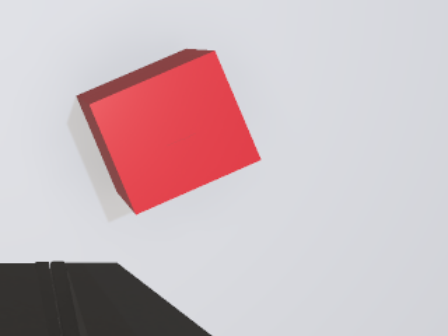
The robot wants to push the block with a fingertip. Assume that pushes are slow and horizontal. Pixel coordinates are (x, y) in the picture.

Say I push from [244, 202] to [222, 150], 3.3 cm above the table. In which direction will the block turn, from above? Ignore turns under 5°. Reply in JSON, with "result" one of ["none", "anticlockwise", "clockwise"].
{"result": "anticlockwise"}
